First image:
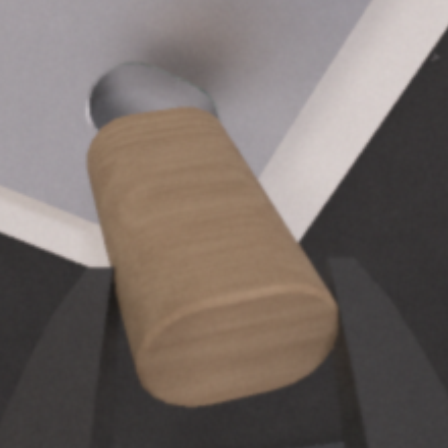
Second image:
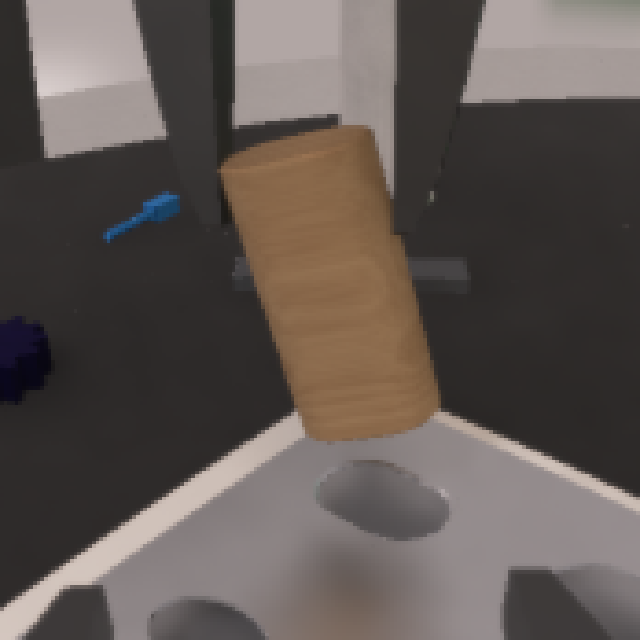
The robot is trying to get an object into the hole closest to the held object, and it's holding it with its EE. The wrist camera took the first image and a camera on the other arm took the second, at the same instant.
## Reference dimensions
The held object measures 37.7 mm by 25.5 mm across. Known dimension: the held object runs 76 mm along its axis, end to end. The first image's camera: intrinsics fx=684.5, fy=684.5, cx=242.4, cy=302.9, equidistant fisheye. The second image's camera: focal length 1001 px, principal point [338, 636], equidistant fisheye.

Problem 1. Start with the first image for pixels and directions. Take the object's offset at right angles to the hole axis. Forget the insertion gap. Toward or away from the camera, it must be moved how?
Away from the camera
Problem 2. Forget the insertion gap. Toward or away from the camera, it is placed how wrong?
Too much toward the camera
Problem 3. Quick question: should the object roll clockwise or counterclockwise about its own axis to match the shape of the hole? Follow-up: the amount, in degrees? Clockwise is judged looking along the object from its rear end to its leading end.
clockwise, 29°
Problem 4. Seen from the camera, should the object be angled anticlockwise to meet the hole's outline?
No
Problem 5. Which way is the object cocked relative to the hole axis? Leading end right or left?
left
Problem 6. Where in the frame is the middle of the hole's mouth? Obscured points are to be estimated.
[153, 117]
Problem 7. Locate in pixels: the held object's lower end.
[157, 153]
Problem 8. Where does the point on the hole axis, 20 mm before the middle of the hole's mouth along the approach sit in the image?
[147, 146]
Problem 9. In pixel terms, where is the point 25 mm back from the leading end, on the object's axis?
[178, 202]
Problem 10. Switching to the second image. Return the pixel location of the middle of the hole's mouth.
[383, 497]
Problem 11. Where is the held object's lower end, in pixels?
[371, 415]
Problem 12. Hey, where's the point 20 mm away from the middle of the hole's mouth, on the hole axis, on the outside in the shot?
[385, 439]
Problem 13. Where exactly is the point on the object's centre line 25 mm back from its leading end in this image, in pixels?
[348, 332]
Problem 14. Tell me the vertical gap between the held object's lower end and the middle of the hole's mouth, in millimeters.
28.7 mm
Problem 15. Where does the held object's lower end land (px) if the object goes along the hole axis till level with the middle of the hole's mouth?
[370, 500]
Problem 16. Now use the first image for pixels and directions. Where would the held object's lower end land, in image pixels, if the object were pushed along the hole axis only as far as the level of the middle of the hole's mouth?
[165, 110]
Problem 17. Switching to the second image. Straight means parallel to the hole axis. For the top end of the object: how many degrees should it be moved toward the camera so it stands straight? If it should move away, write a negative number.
+4°
